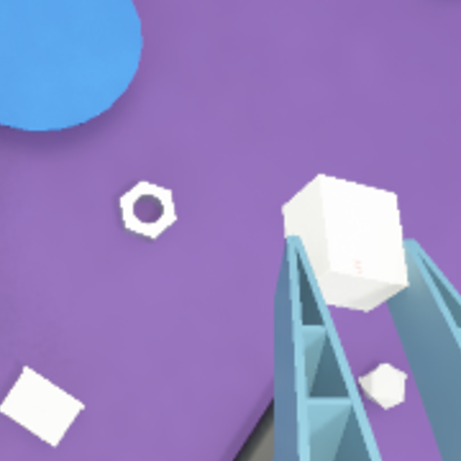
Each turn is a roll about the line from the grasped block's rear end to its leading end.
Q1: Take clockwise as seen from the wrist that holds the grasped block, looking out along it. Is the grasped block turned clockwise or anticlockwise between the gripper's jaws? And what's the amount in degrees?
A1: 18.1° clockwise

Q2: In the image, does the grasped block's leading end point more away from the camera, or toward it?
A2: Away

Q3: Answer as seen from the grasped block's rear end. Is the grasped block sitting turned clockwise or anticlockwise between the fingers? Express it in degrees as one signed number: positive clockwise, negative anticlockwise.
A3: 18.1
